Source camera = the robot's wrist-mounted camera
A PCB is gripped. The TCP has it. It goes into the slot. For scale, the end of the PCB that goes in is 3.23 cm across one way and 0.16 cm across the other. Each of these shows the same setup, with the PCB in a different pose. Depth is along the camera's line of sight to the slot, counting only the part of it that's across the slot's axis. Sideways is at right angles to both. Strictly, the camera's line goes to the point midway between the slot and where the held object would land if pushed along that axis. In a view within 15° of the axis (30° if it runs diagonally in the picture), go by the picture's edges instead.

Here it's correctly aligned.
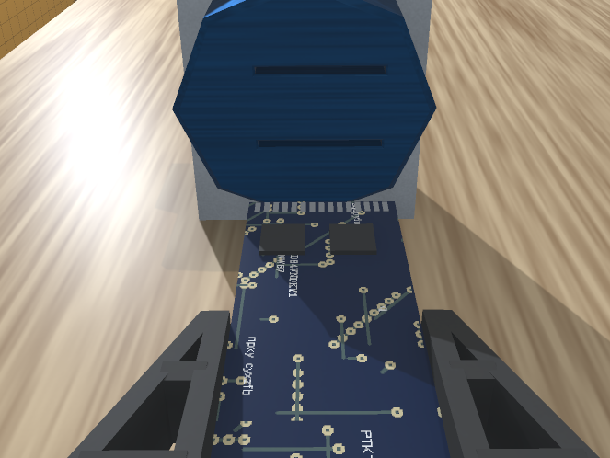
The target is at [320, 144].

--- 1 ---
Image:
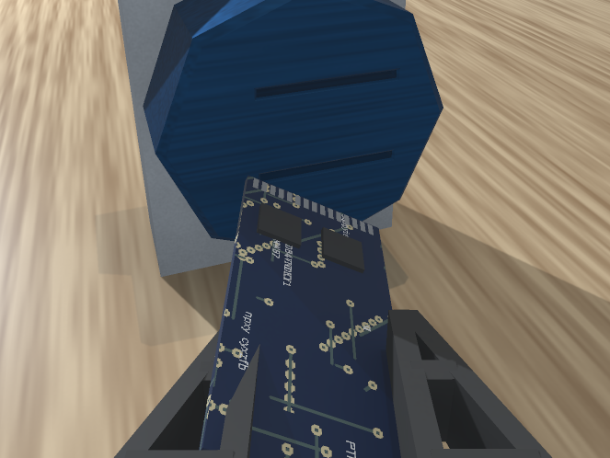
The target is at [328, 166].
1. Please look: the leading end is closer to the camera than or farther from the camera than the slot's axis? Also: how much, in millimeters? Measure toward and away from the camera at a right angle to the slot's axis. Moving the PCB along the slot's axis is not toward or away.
farther, 1.1 mm
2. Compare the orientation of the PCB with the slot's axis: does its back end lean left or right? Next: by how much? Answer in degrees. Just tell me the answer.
left, 16.6 degrees
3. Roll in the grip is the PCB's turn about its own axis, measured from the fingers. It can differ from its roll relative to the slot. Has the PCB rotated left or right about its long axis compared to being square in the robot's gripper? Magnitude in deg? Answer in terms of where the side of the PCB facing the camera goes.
right, 26.1 degrees
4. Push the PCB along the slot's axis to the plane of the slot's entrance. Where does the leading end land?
[303, 188]
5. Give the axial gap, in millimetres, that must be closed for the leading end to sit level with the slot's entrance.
6.9 mm

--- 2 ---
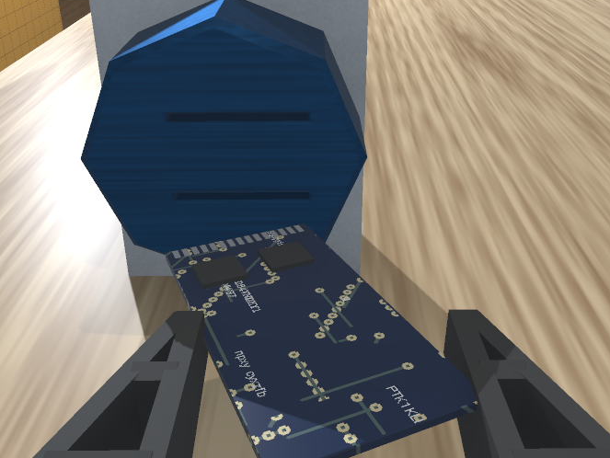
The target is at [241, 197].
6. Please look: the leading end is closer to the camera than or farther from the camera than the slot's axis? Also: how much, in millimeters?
farther, 2.9 mm
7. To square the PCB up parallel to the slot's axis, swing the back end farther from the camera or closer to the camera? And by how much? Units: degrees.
farther, 13.1 degrees
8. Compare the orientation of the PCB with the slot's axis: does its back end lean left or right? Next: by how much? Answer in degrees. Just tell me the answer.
right, 21.1 degrees
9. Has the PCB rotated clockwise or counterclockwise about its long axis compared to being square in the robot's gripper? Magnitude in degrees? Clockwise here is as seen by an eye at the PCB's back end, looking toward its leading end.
counterclockwise, 1.7 degrees
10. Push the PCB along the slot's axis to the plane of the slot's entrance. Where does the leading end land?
[243, 207]
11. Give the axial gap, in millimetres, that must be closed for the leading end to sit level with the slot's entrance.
14.2 mm

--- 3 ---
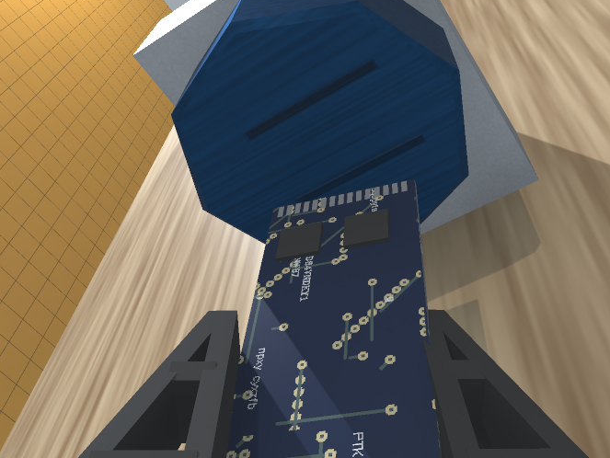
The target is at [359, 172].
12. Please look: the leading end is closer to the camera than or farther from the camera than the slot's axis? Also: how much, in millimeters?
farther, 2.7 mm
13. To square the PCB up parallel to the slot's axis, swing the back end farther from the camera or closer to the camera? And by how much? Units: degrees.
closer, 1.4 degrees
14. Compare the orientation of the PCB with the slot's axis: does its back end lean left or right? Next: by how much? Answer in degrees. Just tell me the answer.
left, 2.1 degrees
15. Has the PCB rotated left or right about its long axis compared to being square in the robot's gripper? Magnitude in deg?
left, 17.8 degrees
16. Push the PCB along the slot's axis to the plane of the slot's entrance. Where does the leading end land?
[343, 182]
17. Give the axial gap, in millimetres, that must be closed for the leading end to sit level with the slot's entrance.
5.4 mm

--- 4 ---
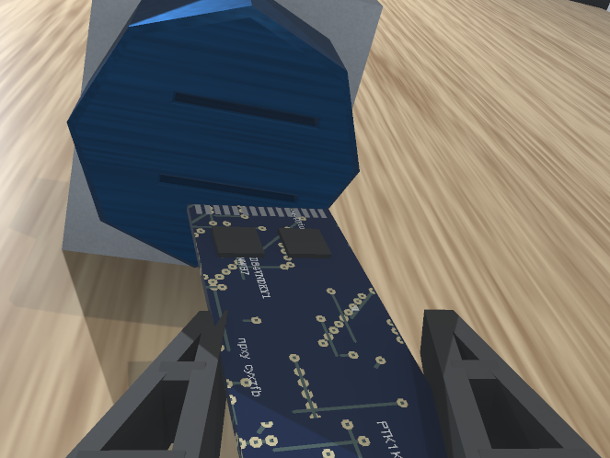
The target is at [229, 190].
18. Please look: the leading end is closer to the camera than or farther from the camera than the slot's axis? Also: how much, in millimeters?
closer, 1.0 mm
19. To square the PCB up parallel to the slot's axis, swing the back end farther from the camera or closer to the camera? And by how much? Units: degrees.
closer, 2.0 degrees
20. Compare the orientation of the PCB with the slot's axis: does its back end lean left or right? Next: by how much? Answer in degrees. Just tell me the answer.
right, 8.8 degrees
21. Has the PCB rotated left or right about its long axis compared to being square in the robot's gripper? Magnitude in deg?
right, 13.4 degrees
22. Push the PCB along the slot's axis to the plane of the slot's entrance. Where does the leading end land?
[257, 184]
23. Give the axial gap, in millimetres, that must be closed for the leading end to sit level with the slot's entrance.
11.2 mm

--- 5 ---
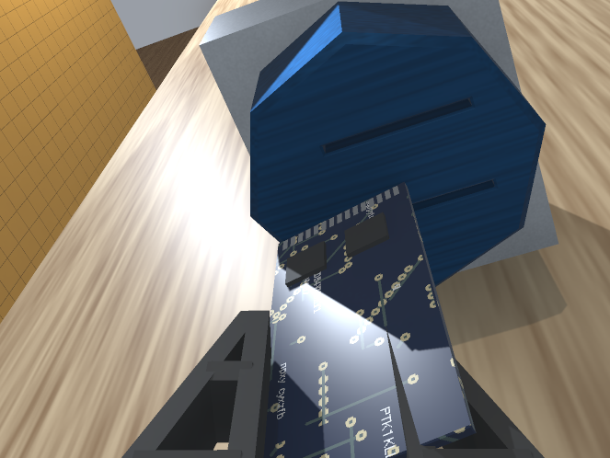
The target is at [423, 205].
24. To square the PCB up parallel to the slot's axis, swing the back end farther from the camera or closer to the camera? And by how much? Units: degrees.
farther, 2.8 degrees
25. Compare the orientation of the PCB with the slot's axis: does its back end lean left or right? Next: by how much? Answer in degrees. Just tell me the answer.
right, 0.4 degrees
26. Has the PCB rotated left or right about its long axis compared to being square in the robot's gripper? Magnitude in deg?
left, 29.6 degrees
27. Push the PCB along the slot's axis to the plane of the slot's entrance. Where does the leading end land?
[341, 213]
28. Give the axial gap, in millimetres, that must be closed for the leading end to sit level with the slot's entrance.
0.9 mm

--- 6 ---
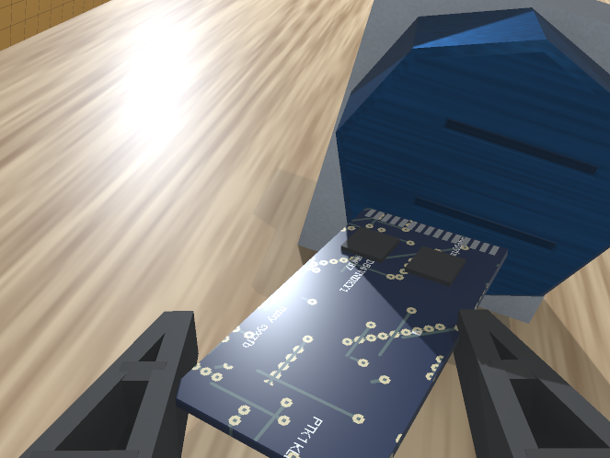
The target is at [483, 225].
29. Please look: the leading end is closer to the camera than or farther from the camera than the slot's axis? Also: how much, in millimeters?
closer, 3.5 mm
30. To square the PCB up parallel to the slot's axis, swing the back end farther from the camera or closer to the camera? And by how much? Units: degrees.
farther, 5.6 degrees
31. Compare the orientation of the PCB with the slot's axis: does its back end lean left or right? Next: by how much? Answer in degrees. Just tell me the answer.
left, 19.3 degrees
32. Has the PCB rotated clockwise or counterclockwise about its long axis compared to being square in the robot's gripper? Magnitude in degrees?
clockwise, 1.5 degrees
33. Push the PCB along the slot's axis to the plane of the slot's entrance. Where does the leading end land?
[434, 211]
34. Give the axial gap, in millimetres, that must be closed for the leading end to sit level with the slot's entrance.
7.5 mm

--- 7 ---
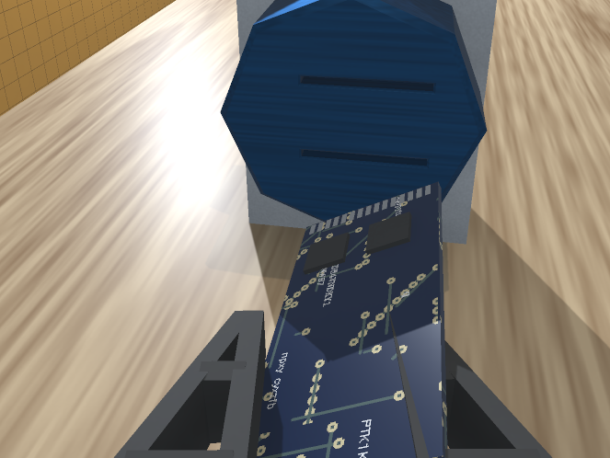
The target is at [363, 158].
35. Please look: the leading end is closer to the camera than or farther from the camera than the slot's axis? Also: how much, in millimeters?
closer, 1.6 mm
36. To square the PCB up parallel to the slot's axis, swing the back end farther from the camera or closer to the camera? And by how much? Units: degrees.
0.0 degrees
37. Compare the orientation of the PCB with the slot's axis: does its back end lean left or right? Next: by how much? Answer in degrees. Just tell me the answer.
0.0 degrees
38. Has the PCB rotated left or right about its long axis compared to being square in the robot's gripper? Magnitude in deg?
left, 27.5 degrees
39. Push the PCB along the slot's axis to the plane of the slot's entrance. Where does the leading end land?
[379, 155]
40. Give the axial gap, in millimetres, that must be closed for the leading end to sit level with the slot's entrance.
24.4 mm
